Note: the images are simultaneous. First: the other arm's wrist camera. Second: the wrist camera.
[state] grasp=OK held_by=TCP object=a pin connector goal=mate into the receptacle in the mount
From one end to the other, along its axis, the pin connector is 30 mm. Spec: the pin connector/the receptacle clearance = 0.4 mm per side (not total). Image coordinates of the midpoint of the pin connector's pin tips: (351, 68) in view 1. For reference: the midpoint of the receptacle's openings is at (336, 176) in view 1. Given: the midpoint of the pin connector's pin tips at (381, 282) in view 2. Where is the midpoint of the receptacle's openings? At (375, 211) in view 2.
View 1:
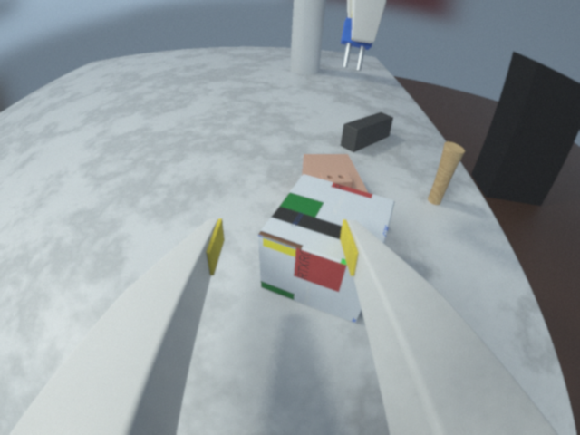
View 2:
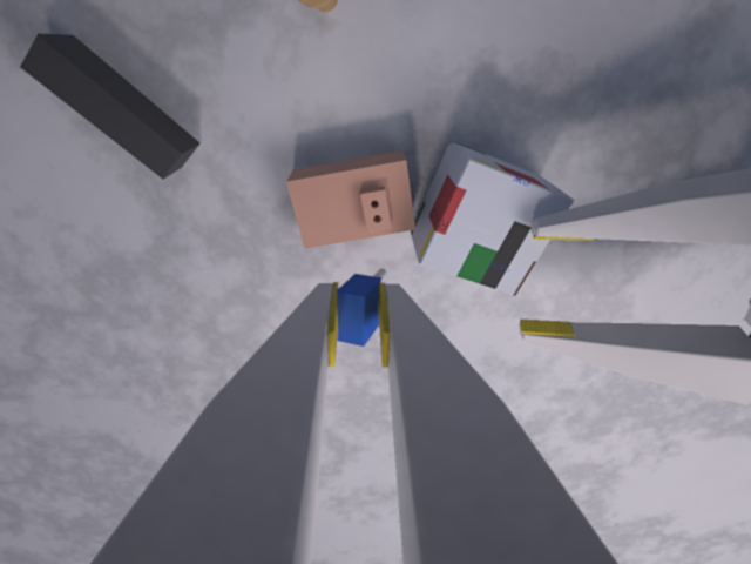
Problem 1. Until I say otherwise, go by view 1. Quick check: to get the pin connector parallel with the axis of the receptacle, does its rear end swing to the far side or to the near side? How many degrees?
22° to the near side
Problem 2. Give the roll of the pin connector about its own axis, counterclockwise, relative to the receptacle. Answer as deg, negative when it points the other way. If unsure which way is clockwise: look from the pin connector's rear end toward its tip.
-11
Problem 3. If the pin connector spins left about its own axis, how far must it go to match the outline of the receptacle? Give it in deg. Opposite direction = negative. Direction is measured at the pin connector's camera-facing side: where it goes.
-11
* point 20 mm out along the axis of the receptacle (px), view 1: (340, 151)
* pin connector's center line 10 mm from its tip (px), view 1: (354, 52)
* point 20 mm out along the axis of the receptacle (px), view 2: (377, 225)
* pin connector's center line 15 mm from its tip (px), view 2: (367, 299)
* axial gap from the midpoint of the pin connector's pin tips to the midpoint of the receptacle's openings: 75.9 mm
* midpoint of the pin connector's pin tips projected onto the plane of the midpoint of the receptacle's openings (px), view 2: (375, 211)
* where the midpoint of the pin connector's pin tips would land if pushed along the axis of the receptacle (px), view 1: (336, 176)
